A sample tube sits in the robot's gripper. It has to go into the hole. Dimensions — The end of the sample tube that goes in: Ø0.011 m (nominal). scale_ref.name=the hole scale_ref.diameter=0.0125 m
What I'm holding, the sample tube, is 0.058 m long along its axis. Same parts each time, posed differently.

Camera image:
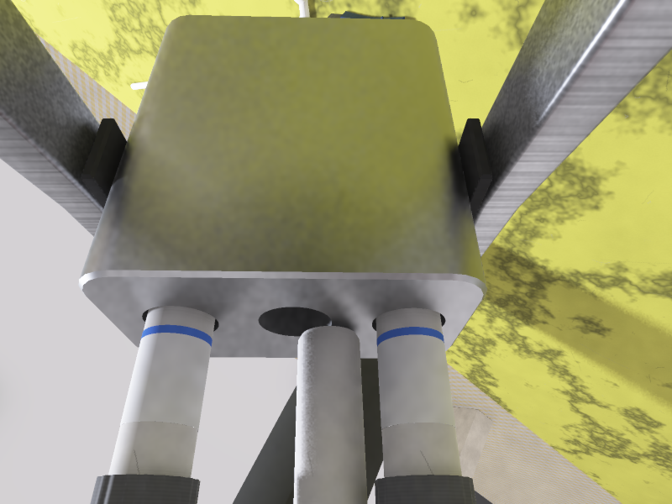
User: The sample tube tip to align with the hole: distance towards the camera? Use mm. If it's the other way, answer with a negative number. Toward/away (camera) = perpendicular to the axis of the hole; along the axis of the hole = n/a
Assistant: +5
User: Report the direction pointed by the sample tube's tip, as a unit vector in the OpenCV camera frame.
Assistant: [-0.02, -0.85, 0.53]

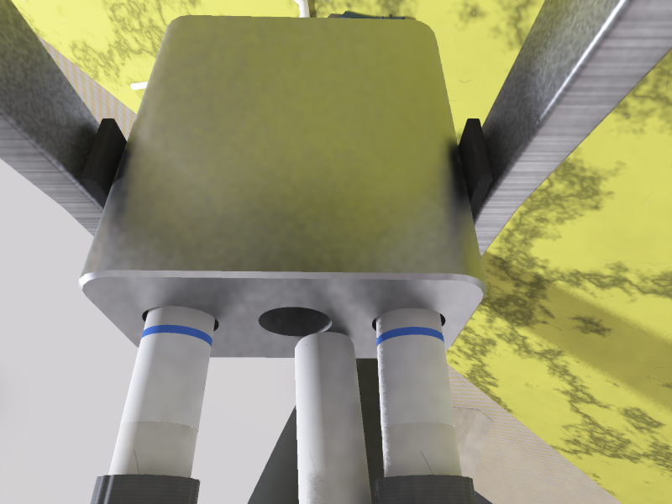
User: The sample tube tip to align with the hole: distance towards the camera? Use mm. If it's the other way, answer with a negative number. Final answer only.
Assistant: +8
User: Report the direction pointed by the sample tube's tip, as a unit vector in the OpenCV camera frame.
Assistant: [-0.08, -0.81, 0.58]

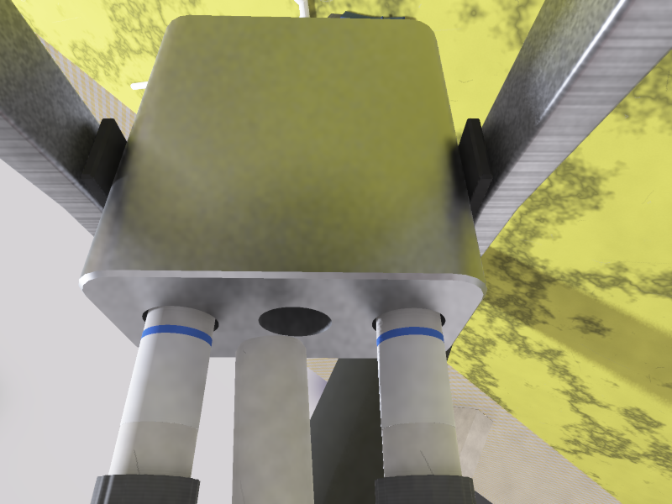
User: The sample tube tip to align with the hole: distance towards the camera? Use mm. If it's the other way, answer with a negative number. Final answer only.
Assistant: -3
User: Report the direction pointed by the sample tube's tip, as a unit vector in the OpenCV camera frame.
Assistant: [-0.08, -0.87, 0.48]

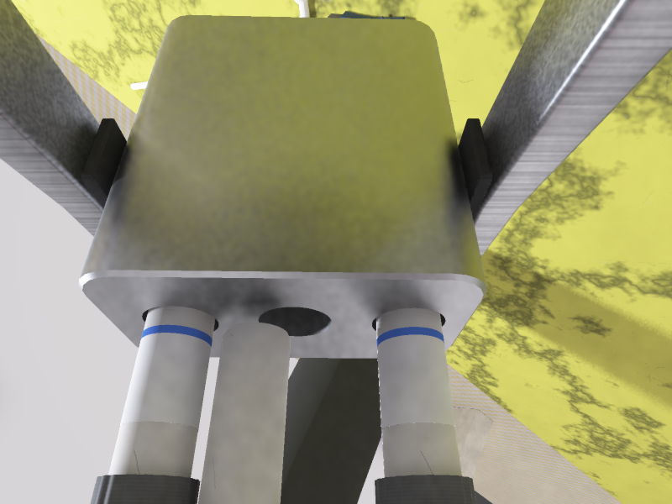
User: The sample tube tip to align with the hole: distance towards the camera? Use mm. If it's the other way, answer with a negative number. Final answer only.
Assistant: -1
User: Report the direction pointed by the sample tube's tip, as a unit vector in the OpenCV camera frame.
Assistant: [0.01, -0.85, 0.52]

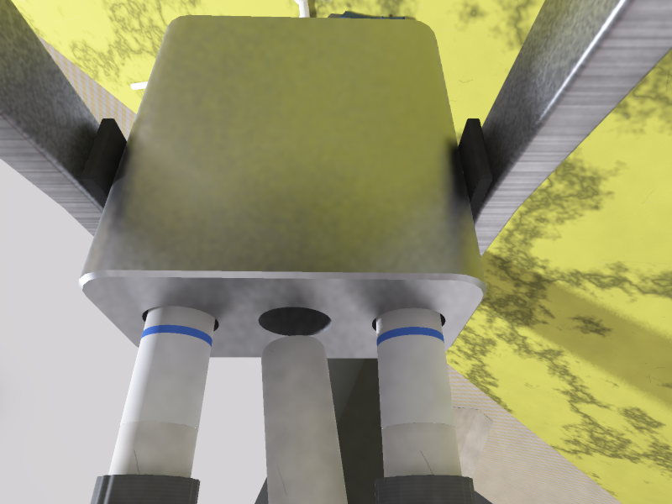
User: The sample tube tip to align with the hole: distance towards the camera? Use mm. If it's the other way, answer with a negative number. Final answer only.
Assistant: +3
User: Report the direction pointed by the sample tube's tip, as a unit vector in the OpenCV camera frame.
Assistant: [-0.15, -0.79, 0.59]

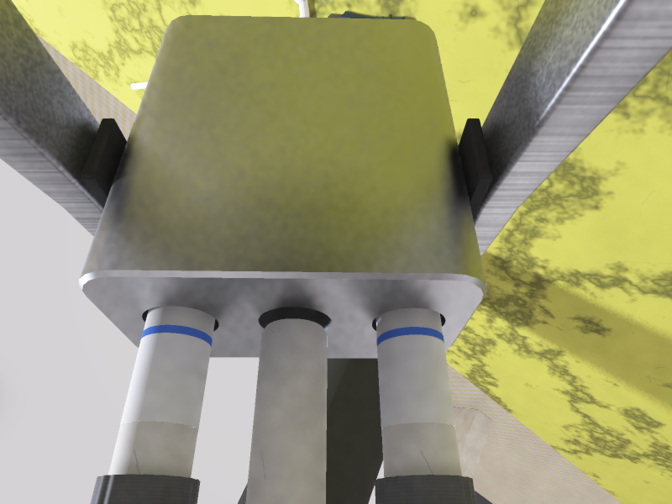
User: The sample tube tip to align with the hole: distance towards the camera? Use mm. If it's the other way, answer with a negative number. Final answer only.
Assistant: 0
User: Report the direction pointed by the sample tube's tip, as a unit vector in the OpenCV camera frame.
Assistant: [0.00, -0.85, 0.53]

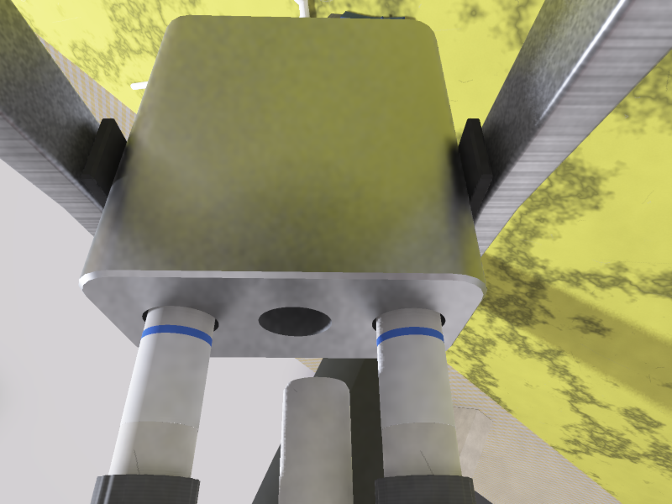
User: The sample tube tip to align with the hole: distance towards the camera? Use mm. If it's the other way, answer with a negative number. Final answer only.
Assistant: +4
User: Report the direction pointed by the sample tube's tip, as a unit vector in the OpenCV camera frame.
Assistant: [-0.02, -0.84, 0.54]

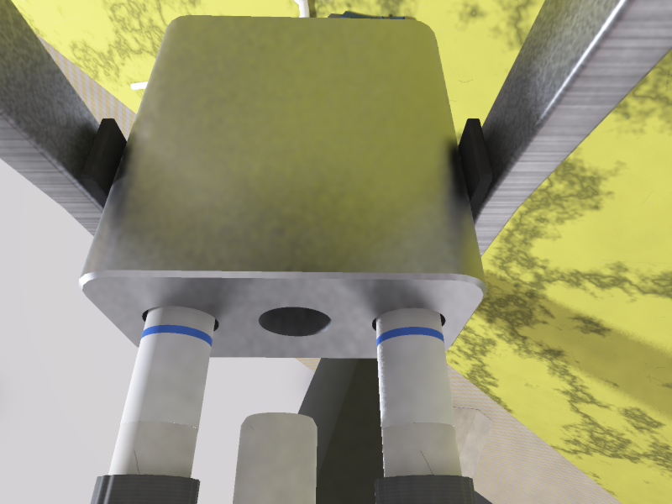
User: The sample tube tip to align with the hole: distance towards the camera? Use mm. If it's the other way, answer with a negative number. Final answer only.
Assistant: -2
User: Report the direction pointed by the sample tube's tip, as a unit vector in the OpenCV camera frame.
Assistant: [0.00, -0.85, 0.53]
